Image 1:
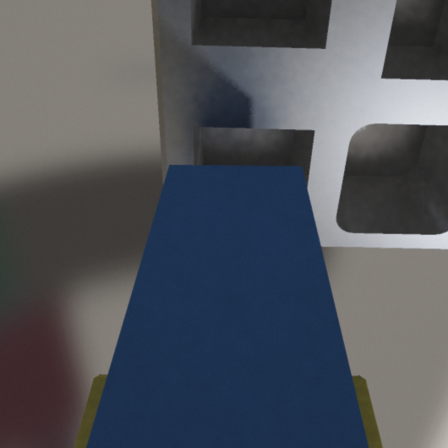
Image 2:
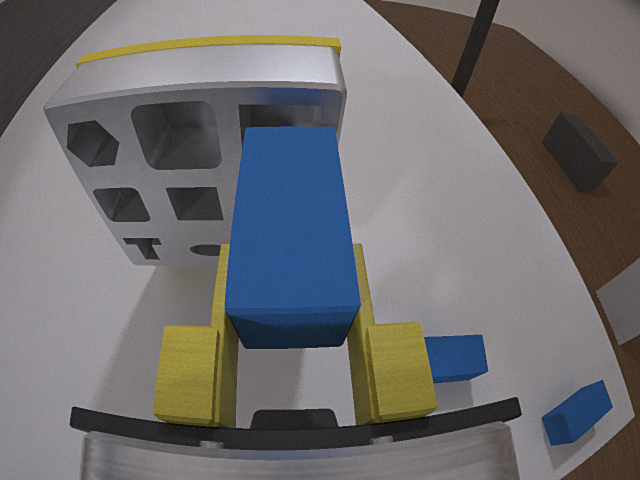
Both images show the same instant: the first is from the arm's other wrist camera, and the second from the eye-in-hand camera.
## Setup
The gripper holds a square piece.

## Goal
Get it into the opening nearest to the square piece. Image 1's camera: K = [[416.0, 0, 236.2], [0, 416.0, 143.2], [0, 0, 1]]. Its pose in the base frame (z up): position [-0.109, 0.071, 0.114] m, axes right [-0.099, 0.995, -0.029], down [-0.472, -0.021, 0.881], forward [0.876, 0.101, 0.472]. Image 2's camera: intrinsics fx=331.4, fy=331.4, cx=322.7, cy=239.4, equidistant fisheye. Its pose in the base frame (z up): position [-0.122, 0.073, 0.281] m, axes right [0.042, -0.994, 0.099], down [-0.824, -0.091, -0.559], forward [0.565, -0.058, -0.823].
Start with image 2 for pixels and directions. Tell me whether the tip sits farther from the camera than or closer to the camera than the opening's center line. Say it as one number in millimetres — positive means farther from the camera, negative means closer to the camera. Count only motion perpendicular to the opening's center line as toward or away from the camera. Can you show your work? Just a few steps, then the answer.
Image 2: tip at [290, 157], opening at [279, 137]
Image 1: tip at [235, 215], opening at [251, 179]
Let g be the gap along the axis, d the offset away from image 2's camera, and s the offset to the right in image 2
s ≈ 5.0 mm
In image 2 it looks 8.6 mm out along the axis: 0.62 g + 0.78 d - 0.02 s = 8.6
In image 1 it looks 9.8 mm out along the axis: 0.55 g - 0.83 d - 0.09 s = 9.8
Solving: g = 16.1 mm, d = -1.7 mm
=> -1.7

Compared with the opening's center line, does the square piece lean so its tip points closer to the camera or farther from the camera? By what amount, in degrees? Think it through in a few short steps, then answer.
If it were straight, the square piece would be seen about 42° from end-on
It's seen about 41° from end-on
Its rear end leans 42 - 41 = 1° closer to the camera, so its tip points farther from the camera
=> farther, 1 deg

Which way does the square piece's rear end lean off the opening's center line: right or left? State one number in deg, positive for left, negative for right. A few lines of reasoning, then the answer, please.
Tip at [290, 157]
50 mm back along its center line: [291, 259]
If it were straight, that would be at [289, 260]
The difference has a component of 1.9 px right
At about 3.02 px/mm, that's 1.9 / 3.02 = 0.6 mm
Its rear end leans asin(0.6 / 50) = 1° that way, so its tip points left
=> -1

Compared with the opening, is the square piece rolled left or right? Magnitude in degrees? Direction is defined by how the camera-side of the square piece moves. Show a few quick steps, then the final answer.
Across its tip, its midline runs from [252, 158] to [327, 157]
Matched to the opening, that would run from [252, 157] to [327, 158]
So it's rolled about 1° left
=> left, 1 deg

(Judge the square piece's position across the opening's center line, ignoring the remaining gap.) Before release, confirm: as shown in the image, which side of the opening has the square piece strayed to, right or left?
Right

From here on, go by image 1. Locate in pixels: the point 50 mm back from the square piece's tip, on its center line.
[231, 394]

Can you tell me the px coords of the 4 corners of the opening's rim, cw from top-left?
[193, 126], [315, 130], [302, 225], [195, 223]

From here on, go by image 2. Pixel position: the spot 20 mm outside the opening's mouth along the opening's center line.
[277, 166]

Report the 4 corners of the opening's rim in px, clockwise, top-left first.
[238, 104], [322, 106], [315, 165], [243, 164]

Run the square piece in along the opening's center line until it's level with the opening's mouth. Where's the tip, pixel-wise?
[290, 134]

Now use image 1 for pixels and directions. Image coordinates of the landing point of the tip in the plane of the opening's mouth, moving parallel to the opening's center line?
[235, 183]

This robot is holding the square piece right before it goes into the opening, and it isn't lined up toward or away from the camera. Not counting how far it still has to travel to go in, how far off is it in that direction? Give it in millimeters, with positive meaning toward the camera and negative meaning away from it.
-1.3 mm

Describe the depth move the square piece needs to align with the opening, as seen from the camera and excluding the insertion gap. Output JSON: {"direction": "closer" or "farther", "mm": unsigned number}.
{"direction": "closer", "mm": 1.3}
